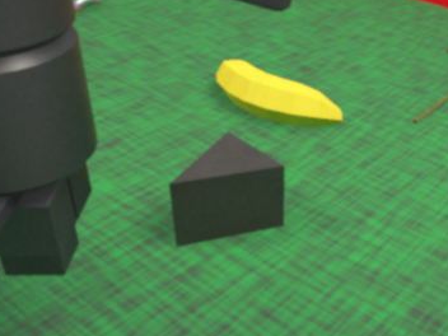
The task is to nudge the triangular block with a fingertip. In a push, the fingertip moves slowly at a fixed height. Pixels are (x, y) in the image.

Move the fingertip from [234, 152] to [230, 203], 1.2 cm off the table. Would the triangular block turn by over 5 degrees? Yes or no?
Yes
